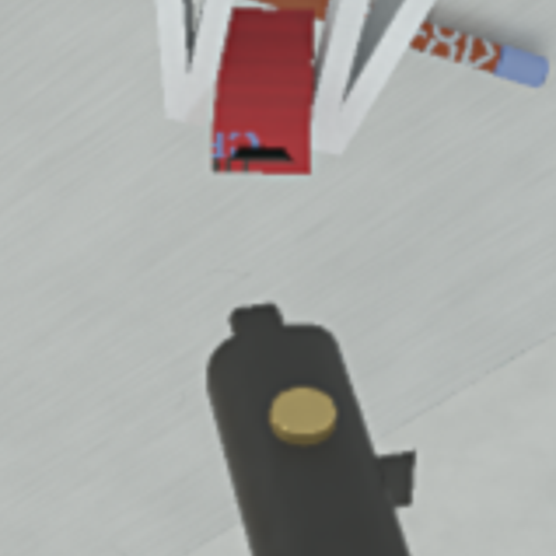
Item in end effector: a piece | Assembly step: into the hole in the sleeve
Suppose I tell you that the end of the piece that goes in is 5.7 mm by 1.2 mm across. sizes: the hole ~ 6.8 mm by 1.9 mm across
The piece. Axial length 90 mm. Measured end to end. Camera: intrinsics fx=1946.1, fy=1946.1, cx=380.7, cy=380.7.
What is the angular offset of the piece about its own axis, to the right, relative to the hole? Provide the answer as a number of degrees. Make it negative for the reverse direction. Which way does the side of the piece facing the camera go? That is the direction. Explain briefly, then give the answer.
Across its tip, its midline runs from x=228, y=312 to x=279, y=305
Matched to the hole, that would run from x=228, y=312 to x=279, y=305
So it's rolled about 0°
So: 0
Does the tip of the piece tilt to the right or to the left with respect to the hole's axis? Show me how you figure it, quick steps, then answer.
Tip at x=254, y=308
30 mm back along its center line: x=319, y=520
If it were straight, that would be at x=241, y=528
The difference has a component of 76.7 px to the right
At about 10.58 px/mm, that's 76.7 / 10.58 = 7.2 mm
Its tail end leans asin(7.2 / 30) = 14° that way, so its tip points to the left
So: Left
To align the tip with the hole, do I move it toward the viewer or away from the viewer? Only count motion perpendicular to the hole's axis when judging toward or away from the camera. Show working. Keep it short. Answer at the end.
Tip at x=254, y=308, hole at x=261, y=154
Gap along the axis ≈ 21.3 mm
Pushed straight in, it lands at x=261, y=178
Its miss has a component of 24.0 px away from the viewer
Scale that way ≈ 6.91 px/mm
Offset = 24.0 / 6.91 = 3.5 mm
So: Toward
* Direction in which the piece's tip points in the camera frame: [-0.25, -0.70, 0.67]
